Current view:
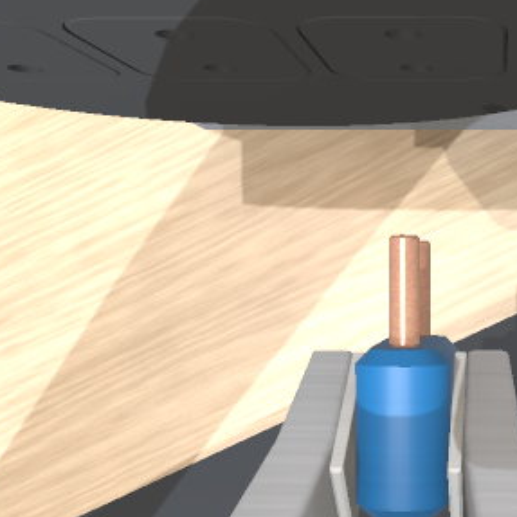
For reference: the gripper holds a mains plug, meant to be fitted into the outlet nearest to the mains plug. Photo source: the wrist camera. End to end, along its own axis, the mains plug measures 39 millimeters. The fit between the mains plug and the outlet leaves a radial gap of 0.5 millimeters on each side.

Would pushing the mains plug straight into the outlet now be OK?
Yes. It's lined up and straight, so push it straight in.
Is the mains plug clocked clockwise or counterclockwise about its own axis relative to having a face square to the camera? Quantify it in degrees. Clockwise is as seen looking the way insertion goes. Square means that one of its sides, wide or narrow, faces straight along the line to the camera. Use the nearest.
Counterclockwise, 6°
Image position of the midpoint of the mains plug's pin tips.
(411, 238)
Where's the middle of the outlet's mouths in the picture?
(410, 52)
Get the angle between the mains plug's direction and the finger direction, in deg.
54°
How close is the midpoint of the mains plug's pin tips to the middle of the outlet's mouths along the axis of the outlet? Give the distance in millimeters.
27.5 mm
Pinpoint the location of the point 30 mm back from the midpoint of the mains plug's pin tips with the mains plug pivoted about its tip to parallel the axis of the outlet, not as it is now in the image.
(412, 434)
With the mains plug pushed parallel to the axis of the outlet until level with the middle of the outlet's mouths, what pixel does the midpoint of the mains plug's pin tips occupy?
(410, 52)
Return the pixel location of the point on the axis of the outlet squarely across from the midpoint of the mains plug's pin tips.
(411, 238)
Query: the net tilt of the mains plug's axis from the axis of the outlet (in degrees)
0°
